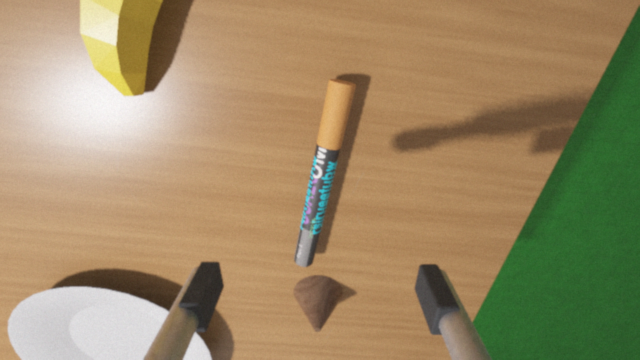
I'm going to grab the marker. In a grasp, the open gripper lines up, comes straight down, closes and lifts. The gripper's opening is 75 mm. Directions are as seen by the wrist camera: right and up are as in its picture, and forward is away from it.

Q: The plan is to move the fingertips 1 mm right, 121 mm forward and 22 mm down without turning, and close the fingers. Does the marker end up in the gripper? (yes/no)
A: yes
